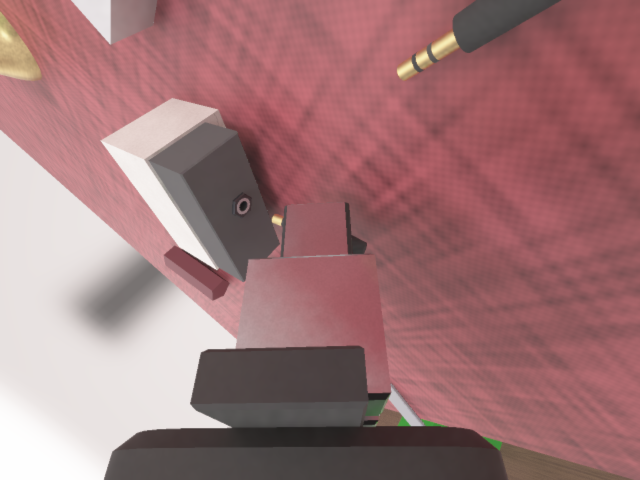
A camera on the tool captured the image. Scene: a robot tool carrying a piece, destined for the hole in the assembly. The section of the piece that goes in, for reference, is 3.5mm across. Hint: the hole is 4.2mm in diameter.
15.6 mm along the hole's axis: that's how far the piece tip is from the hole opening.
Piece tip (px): (273, 218)
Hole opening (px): (243, 206)
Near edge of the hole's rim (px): (239, 204)
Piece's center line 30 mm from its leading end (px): (352, 244)
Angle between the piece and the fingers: 64°
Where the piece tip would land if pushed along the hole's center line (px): (243, 204)
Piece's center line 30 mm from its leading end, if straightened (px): (344, 249)
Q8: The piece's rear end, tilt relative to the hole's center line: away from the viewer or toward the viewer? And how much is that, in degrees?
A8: Away, 11°
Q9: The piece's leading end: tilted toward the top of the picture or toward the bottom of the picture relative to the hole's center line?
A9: Down
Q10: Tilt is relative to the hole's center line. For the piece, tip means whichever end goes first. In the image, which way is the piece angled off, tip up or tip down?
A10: Tip down
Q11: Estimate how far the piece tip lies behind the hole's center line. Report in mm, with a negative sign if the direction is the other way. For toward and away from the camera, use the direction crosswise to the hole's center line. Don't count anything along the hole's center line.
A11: 0
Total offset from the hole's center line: 1 mm
